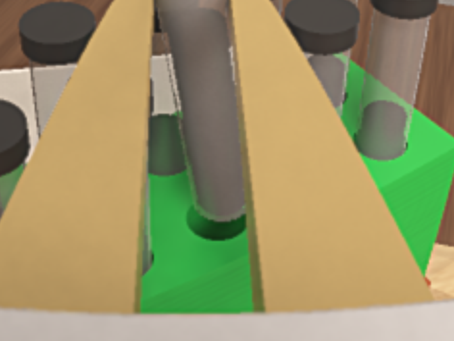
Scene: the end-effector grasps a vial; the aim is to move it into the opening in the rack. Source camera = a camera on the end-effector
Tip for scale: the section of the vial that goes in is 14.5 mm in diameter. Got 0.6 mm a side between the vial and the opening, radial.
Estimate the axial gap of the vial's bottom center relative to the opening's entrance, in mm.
8.8 mm

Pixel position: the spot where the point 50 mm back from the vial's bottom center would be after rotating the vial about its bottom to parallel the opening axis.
[231, 31]

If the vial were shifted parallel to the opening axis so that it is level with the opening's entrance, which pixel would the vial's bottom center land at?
[222, 225]

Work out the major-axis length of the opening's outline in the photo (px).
63 px

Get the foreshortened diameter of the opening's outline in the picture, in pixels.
44 px

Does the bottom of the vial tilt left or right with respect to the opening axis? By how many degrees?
Right, 8°

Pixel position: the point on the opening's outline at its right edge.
[248, 219]

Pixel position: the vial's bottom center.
[223, 201]

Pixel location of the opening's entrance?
[217, 218]

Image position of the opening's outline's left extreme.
[185, 216]

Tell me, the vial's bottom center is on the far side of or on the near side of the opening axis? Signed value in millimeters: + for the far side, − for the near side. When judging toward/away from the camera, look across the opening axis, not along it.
-2.6

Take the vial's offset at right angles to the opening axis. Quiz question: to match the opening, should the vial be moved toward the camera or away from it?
Away from it

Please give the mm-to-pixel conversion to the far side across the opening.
2.9
